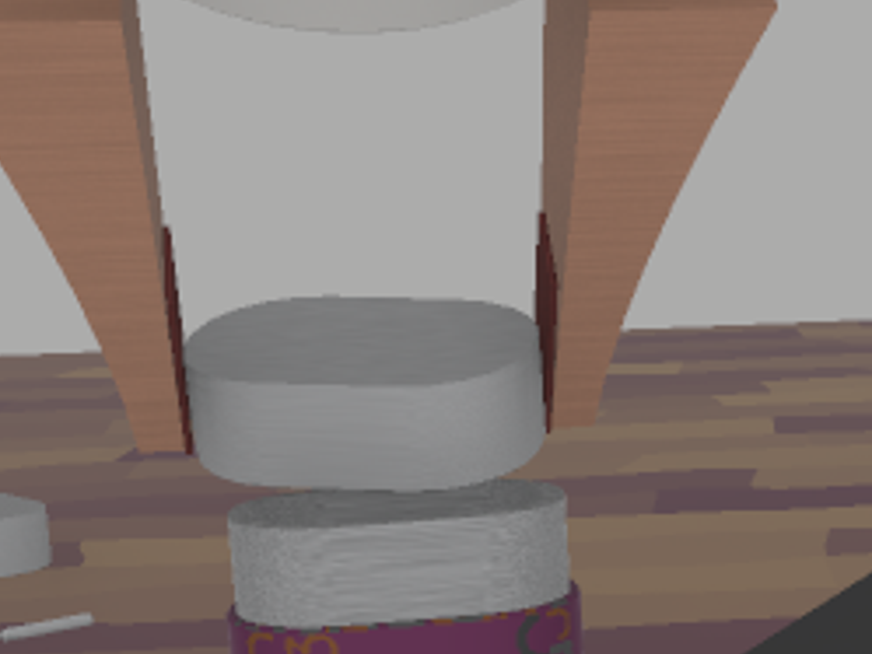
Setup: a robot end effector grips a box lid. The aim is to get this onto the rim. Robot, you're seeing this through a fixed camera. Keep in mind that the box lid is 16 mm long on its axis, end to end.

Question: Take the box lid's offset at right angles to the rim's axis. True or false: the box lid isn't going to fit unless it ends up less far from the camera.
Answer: True
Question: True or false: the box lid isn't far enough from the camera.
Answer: False
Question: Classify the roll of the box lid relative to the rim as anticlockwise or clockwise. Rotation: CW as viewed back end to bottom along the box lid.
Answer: Clockwise
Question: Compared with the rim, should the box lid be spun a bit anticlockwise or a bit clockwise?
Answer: anticlockwise
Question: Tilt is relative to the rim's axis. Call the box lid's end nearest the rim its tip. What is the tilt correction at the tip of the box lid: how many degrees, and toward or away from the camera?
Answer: 14° toward the camera
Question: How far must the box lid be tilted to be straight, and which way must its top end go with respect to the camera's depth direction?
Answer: 14 degrees, top end away from the camera
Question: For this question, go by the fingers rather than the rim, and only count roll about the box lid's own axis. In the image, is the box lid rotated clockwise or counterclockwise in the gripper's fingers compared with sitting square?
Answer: clockwise
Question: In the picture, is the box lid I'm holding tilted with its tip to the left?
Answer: No
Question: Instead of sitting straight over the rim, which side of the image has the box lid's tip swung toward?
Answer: Right
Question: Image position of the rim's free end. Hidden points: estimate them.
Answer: (397, 502)
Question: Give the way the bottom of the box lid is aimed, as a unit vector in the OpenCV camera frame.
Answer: [0.02, 0.88, 0.48]
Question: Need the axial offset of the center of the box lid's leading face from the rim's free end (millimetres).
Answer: 7
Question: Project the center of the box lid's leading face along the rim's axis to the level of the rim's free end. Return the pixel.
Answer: (376, 487)
